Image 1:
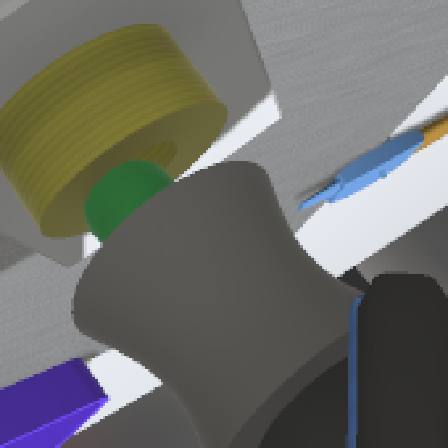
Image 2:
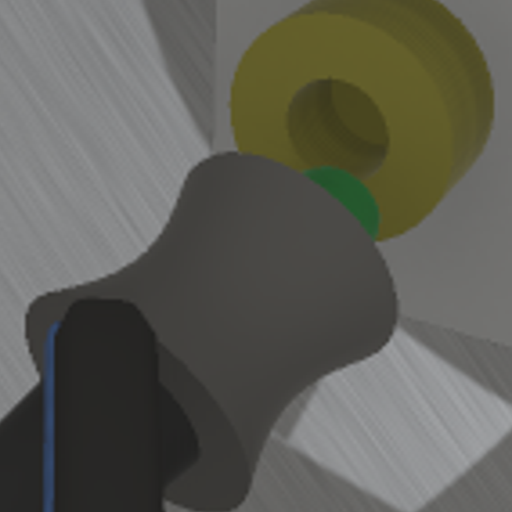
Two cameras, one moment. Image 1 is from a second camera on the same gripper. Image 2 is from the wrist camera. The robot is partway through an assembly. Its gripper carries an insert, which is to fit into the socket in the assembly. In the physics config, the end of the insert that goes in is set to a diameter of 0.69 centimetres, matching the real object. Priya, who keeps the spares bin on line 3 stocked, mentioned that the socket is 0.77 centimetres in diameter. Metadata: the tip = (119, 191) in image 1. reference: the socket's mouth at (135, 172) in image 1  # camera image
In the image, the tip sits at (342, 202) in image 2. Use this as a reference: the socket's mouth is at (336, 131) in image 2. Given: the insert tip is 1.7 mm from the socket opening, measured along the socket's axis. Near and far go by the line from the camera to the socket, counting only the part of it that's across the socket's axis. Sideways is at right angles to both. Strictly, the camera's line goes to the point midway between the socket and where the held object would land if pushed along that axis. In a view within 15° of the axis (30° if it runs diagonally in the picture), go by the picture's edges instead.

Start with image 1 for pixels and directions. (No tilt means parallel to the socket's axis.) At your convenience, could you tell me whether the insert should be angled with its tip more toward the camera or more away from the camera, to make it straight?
Toward
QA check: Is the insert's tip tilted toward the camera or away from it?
The tip is tilted 13° away from the camera.
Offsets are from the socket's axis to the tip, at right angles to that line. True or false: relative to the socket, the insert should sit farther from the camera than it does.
True
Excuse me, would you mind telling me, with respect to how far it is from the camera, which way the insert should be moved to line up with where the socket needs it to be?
Farther from the camera
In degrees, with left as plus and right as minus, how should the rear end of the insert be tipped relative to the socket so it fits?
+6°
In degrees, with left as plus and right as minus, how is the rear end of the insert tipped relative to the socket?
-6°
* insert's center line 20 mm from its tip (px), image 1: (306, 392)
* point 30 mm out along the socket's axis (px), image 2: (51, 354)
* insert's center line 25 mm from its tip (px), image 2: (86, 448)
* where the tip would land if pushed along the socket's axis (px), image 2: (353, 192)
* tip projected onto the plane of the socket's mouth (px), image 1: (106, 172)
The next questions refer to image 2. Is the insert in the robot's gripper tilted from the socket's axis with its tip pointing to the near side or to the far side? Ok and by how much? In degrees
near side, 14°
